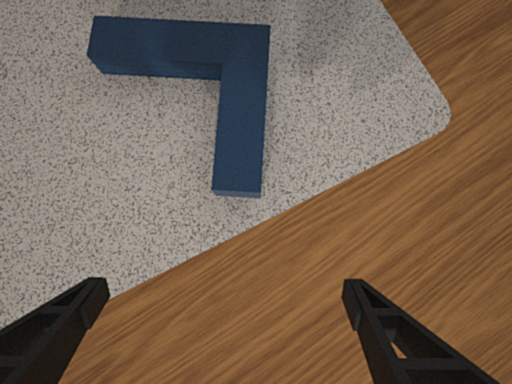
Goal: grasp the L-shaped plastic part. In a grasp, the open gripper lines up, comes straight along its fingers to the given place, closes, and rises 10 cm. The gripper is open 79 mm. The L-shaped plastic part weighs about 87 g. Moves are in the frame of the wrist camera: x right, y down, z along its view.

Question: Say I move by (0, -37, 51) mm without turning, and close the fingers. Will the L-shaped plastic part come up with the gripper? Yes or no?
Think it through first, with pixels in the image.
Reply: Open fingertips: (159, 182) and (314, 183)
Their height above the table: 29 mm
Way in: clear.
Between the pads: nothing. They close 9 mm short of it.
Answer: No
